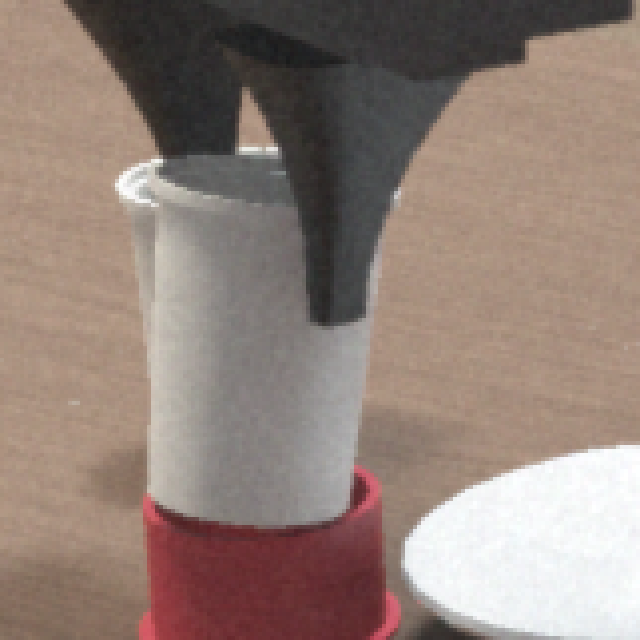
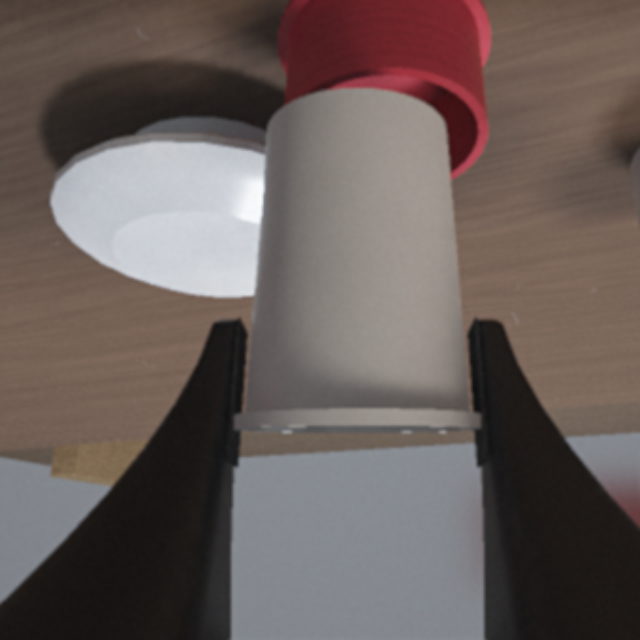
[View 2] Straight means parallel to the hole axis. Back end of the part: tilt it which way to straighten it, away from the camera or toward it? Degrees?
Toward the camera, 9°
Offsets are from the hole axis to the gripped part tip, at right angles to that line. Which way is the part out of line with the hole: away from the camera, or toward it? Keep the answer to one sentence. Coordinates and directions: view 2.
It is out of line toward the camera.
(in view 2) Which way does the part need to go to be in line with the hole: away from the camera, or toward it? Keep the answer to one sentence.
It needs to go away from the camera.
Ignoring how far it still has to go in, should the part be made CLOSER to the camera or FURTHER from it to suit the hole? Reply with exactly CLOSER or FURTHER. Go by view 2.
FURTHER
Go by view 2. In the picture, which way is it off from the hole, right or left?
left
